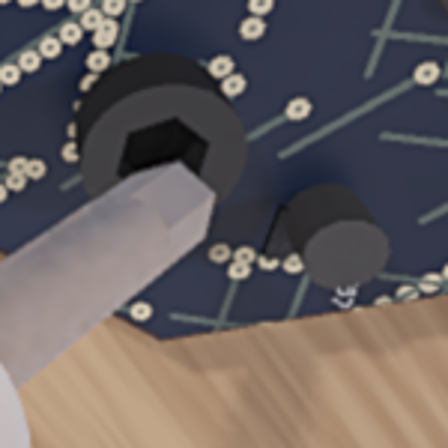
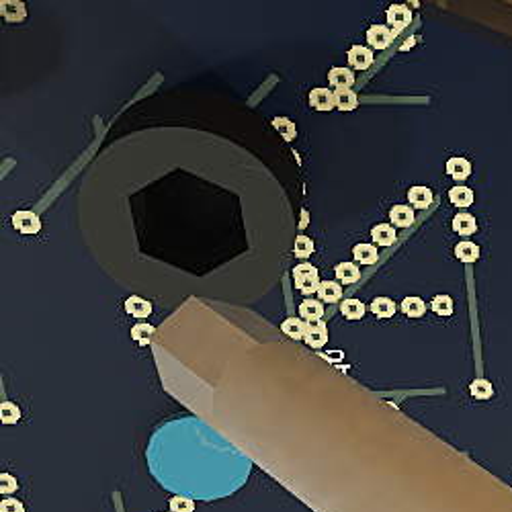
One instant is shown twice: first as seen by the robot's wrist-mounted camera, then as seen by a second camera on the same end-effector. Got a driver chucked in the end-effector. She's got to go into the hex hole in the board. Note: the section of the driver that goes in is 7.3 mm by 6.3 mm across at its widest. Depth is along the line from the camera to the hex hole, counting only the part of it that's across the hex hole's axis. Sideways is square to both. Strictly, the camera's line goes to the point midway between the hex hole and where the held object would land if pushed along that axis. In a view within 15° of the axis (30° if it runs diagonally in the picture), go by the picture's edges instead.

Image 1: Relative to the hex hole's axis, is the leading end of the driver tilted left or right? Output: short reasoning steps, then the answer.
Leading end at (170, 204)
20 mm back along its center line: (60, 285)
If it were straight, that would be at (211, 320)
The difference has a component of 130.0 px left
At about 16.12 px/mm, that's 130.0 / 16.12 = 8.1 mm
Its rear end leans asin(8.1 / 20) = 24° that way, so its leading end points right
=> Right
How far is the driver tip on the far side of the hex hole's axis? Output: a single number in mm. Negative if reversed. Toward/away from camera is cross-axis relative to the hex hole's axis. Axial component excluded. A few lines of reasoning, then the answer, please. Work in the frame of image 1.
Image 1: leading end at (170, 204), hex hole at (162, 158)
Image 2: leading end at (204, 346), hex hole at (189, 223)
Let g be the gap along the axis, d the offset away from image 1's camera, and s the offset to the right in image 1
s ≈ -0.6 mm
In image 1 it looks 3.6 mm out along the axis: 0.38 g + 0.92 d + 0.01 s = 3.6
In image 2 it looks 7.0 mm out along the axis: 0.35 g - 0.51 d + 0.78 s = 7.0
Solving: g = 16.9 mm, d = -3.1 mm
=> -3.1
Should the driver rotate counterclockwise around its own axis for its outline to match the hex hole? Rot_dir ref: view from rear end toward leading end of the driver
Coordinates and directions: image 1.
No
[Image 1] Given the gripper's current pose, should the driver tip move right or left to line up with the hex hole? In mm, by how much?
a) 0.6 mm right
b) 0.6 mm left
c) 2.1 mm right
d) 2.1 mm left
a
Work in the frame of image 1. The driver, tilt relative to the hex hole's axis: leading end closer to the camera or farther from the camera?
Farther
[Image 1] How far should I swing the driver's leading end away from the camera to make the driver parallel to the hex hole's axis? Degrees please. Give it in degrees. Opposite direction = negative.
-15
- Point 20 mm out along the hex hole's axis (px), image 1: (196, 251)
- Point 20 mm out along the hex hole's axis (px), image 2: (152, 333)
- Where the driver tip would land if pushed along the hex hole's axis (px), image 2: (228, 253)
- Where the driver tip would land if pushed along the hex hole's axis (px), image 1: (144, 131)
